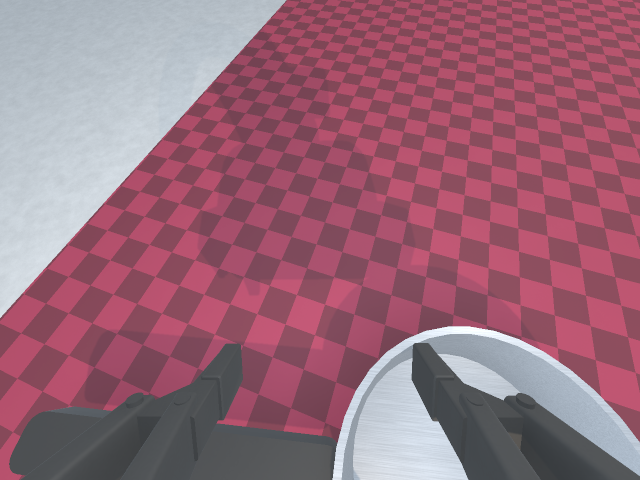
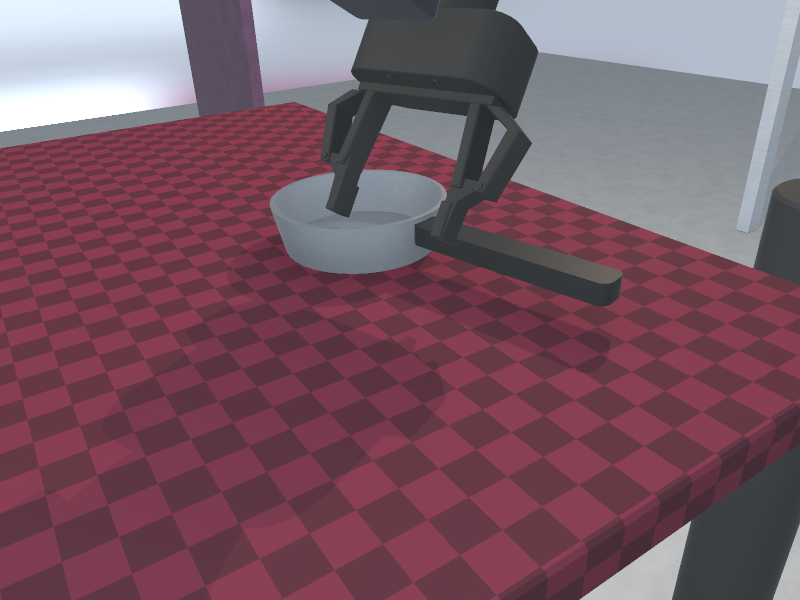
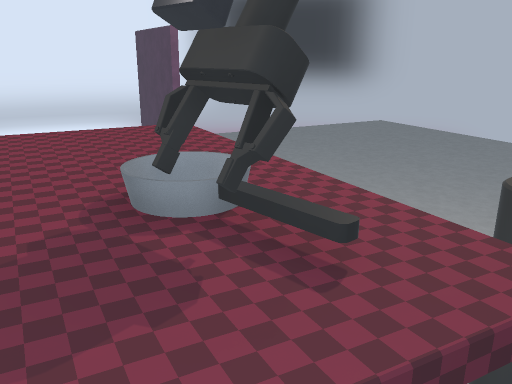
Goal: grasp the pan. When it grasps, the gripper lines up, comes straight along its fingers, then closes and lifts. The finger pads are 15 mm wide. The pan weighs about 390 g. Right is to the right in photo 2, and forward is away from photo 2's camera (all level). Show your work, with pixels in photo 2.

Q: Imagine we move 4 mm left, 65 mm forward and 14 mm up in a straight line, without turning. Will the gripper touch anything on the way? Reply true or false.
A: Path of the gripper's tip: [386, 225] to [381, 172]
Height above the table: 43 mm to 58 mm
Nothing is in the way.
Answer: false
